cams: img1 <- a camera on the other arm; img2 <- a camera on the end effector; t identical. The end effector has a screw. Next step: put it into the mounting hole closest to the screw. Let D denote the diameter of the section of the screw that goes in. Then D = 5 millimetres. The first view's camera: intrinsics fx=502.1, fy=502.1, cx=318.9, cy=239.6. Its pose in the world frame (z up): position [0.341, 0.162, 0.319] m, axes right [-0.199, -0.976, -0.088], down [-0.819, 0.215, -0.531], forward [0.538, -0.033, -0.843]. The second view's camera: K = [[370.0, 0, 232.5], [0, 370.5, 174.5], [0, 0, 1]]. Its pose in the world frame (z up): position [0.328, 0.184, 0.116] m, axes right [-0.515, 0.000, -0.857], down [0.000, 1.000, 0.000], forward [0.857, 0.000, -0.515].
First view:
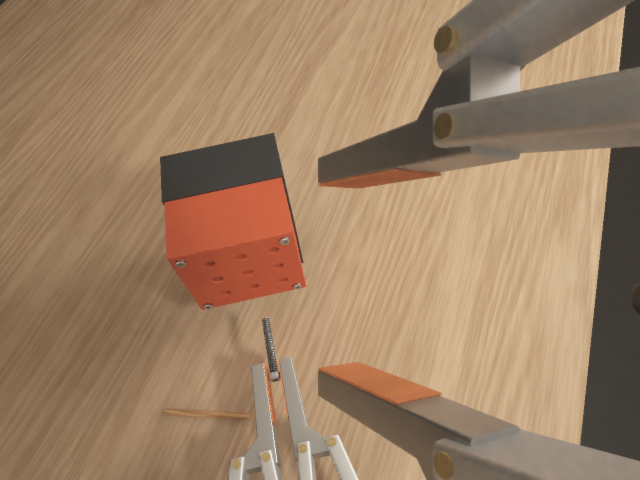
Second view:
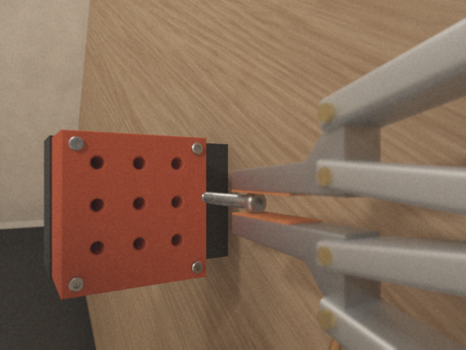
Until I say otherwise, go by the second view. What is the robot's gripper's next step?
Move the screw 3.9 mm down in the image and 4.3 mm towards the camera. Then guide it straight in.
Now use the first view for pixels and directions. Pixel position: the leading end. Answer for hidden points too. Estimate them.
[265, 318]
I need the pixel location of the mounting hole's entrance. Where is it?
[254, 287]
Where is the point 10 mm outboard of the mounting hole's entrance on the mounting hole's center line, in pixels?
[256, 301]
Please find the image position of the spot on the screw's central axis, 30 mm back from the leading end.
[273, 367]
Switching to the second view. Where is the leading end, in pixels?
[206, 197]
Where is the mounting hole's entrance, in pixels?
[177, 202]
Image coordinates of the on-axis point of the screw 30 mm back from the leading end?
[246, 201]
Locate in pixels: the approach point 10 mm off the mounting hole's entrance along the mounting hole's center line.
[186, 203]
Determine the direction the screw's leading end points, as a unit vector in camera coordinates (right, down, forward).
[-0.53, 0.00, 0.85]
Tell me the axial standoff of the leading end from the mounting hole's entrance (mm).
20.1 mm
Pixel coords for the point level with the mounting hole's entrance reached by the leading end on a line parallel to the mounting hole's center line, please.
[187, 195]
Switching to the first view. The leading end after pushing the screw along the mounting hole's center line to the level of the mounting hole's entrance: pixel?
[261, 289]
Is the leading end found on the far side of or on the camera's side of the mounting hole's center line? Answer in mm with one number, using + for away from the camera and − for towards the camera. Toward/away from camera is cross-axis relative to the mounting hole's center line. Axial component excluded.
+4.5
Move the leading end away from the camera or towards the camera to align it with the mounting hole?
towards
